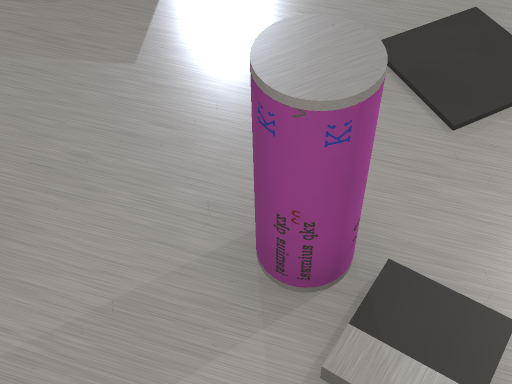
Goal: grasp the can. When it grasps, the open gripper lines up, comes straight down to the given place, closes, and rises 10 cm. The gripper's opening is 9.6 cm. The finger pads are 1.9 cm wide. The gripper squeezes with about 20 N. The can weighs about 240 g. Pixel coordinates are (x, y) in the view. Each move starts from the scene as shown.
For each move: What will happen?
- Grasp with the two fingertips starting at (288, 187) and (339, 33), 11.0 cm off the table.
It's held firmly, and lifts cleanly.
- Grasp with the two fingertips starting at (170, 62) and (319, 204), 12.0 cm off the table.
The fingers miss it, and close on air.
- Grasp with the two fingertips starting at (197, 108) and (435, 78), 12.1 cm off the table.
It's held firmly, and lifts cleanly.
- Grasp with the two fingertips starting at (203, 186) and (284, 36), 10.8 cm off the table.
It slips out as the fingers close.
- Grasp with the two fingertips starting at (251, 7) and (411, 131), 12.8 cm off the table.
It's held firmly, and lifts cleanly.
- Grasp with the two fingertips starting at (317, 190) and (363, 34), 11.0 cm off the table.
It's held firmly, and lifts cleanly.
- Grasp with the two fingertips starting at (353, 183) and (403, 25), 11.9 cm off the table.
It slips out as the fingers close.
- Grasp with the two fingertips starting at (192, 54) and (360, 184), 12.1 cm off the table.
It slips out as the fingers close.
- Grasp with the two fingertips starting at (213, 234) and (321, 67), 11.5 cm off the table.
A finger hits the can on the way in.
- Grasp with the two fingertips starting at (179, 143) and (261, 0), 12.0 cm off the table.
The fingers miss it, and close on air.
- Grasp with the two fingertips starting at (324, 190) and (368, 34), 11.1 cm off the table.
It's held firmly, and lifts cleanly.
